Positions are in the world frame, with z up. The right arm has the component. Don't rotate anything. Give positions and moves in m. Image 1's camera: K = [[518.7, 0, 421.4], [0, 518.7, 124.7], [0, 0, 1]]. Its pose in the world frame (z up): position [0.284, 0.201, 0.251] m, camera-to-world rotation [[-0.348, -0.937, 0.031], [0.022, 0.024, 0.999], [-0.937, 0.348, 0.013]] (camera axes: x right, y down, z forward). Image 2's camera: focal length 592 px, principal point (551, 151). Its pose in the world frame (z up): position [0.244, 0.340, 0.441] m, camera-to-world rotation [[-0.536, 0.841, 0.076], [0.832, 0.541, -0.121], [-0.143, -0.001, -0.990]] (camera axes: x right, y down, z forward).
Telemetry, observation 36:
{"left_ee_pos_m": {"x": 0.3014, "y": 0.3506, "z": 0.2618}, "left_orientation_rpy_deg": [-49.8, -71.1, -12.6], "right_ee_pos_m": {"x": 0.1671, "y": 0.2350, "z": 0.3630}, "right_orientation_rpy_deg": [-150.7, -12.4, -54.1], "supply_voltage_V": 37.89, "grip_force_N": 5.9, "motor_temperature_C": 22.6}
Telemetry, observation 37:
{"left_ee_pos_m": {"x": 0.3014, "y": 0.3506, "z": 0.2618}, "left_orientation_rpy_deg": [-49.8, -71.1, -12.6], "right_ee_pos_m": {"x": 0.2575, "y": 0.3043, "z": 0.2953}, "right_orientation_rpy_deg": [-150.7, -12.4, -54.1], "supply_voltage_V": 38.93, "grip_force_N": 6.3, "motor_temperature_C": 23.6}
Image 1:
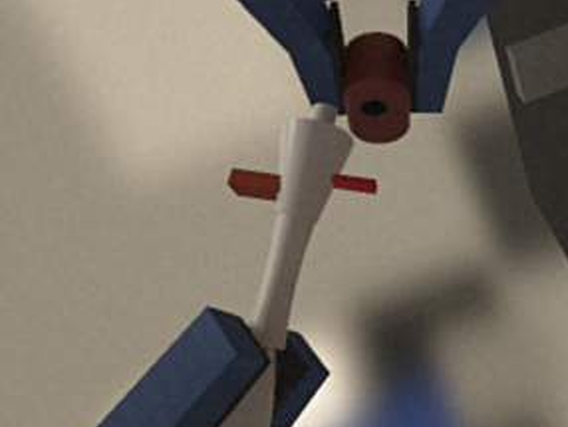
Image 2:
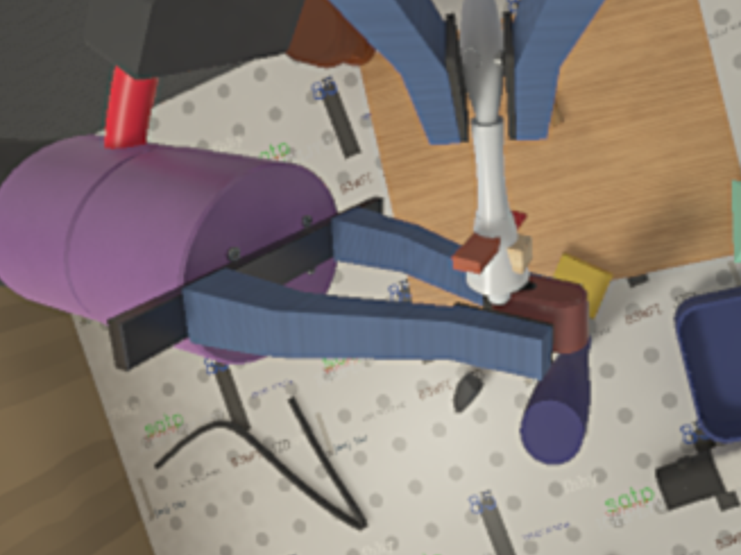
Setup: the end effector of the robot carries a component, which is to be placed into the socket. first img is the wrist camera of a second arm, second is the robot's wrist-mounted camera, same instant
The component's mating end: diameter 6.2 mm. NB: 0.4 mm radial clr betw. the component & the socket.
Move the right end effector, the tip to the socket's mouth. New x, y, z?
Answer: {"x": 0.2539, "y": 0.3086, "z": 0.2843}

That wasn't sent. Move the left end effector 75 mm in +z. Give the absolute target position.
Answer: {"x": 0.3014, "y": 0.3506, "z": 0.3368}

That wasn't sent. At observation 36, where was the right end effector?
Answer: {"x": 0.1671, "y": 0.2350, "z": 0.3630}

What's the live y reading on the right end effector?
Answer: 0.3043
